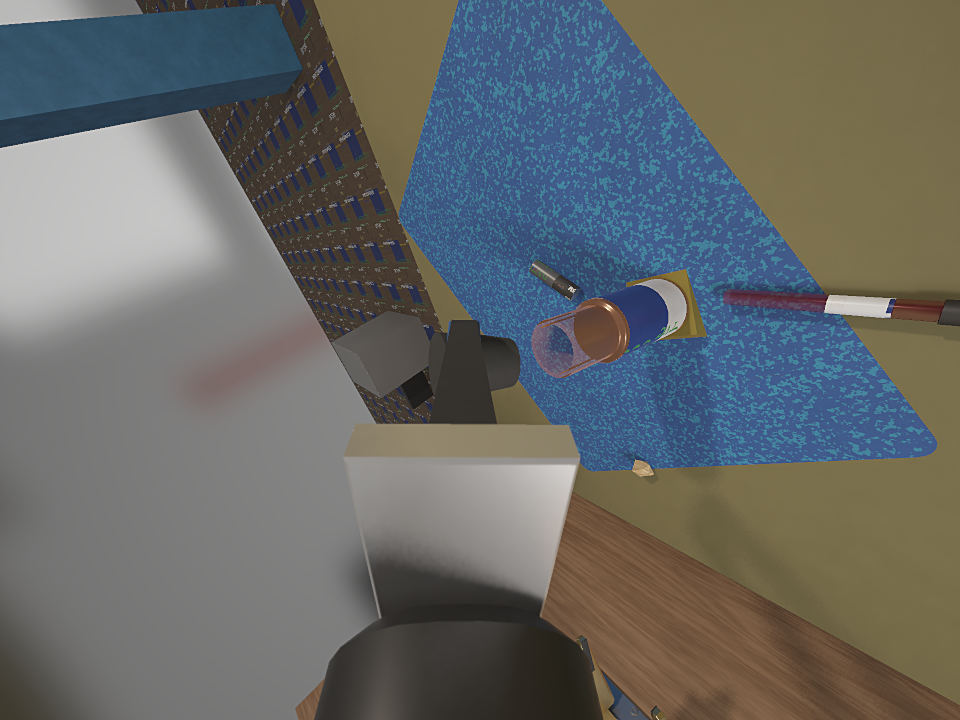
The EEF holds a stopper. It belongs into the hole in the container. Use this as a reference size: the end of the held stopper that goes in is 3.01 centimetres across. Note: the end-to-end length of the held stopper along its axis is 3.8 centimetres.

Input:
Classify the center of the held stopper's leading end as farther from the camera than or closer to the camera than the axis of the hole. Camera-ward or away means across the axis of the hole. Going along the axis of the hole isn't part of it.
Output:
closer
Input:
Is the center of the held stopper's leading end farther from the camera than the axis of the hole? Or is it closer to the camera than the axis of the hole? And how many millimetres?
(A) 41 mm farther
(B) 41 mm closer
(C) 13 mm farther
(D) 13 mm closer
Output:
D
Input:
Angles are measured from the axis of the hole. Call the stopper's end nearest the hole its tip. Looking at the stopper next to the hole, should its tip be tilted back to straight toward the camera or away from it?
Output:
Its tip should be tilted back away from the camera.
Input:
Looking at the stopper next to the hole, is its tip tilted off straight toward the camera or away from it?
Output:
Its tip is tilted off toward the camera.
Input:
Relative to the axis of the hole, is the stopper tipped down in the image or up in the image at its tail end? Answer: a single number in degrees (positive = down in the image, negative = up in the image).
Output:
-16
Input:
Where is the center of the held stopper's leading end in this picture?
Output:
[508, 362]
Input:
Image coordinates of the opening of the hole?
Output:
[553, 349]
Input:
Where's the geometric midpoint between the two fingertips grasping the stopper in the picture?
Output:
[463, 360]
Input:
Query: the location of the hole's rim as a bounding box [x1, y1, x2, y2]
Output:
[534, 324, 573, 373]
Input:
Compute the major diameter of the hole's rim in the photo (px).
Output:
51
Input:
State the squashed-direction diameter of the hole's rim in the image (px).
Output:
36
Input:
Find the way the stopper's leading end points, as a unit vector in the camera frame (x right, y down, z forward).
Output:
[0.92, -0.05, 0.38]
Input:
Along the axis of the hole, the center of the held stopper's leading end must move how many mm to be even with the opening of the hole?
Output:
44 mm
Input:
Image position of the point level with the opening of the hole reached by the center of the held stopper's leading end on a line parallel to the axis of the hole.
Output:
[565, 340]
